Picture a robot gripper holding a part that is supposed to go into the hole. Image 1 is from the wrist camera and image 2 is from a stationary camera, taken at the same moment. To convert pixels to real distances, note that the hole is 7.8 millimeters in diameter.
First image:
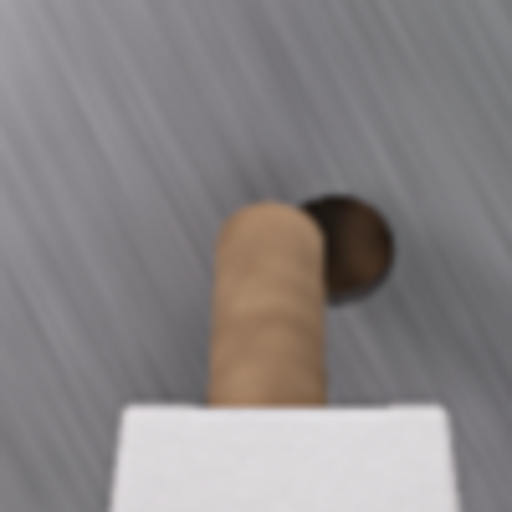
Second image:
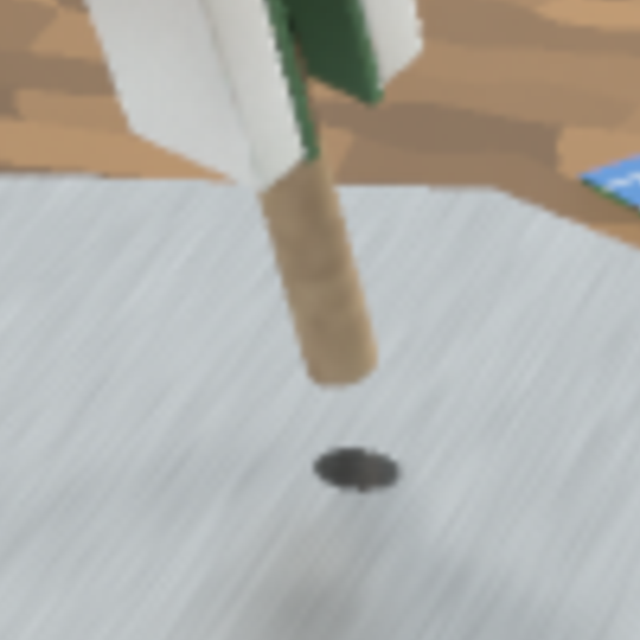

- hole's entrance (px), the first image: (335, 250)
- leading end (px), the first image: (269, 246)
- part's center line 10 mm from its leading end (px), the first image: (268, 334)
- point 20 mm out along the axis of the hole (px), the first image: (347, 309)
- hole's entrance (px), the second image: (356, 469)
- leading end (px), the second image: (342, 361)
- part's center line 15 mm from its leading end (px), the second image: (307, 232)
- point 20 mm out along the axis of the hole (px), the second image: (376, 260)
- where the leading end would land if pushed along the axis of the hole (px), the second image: (334, 445)
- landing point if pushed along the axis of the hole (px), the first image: (268, 225)
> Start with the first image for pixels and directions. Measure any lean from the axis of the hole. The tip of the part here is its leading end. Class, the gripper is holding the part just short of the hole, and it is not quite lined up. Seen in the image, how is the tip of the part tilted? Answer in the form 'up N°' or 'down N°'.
up 22.4°
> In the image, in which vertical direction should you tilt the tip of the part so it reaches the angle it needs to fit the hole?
Down
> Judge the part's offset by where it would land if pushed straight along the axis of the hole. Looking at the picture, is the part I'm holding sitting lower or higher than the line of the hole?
higher
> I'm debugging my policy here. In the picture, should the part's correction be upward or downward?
Downward
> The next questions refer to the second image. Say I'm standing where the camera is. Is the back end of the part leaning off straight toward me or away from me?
Toward
